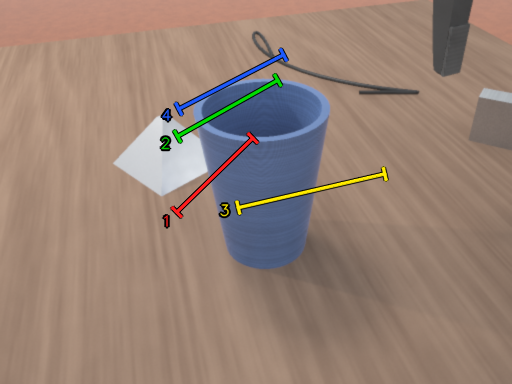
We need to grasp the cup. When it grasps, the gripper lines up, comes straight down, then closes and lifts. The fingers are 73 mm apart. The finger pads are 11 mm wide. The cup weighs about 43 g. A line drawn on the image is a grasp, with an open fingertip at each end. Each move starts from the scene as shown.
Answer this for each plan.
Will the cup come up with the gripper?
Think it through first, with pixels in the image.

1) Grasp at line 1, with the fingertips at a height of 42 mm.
Open fingertips: [176, 212] and [252, 138]
Way in: clear.
The fingers overlap it by 38 mm from their tips.
They meet a corner or a slope.
That's too steep for friction to hold.
Answer: No.

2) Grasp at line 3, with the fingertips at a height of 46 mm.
Open fingertips: [238, 207] and [384, 173]
Way in: a finger hits the cup at [231, 139].
Answer: No.
